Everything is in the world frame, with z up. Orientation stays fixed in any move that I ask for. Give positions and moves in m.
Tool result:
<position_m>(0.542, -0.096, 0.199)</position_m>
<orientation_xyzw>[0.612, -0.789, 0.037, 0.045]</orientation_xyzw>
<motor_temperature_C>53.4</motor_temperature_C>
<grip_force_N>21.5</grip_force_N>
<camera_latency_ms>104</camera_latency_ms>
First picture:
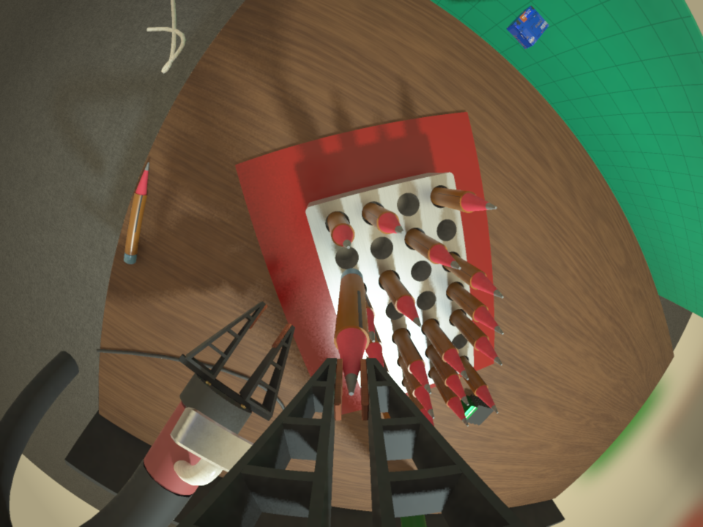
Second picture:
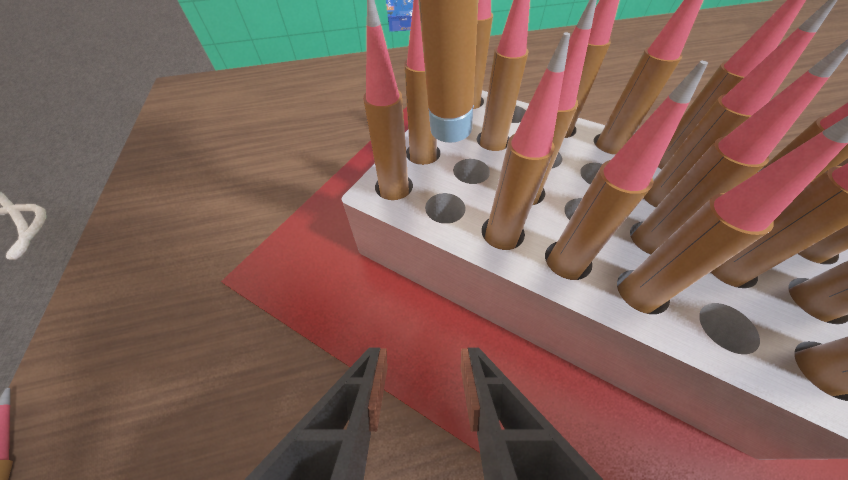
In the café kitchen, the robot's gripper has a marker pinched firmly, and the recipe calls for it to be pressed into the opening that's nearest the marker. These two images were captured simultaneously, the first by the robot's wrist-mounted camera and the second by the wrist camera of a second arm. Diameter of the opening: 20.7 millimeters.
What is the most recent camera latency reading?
104 ms
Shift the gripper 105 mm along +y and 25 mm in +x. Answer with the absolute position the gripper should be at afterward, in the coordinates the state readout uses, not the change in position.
(0.567, 0.009, 0.199)
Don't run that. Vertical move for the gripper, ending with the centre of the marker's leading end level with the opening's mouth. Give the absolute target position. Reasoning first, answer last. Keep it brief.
Now at (0.542, -0.096, 0.199)
Move by (0.000, 0.000, -0.048)
x: 0.542 + 0.000 = 0.542
y: -0.096 + 0.000 = -0.096
z: 0.199 - 0.048 = 0.151
So: (0.542, -0.096, 0.151)
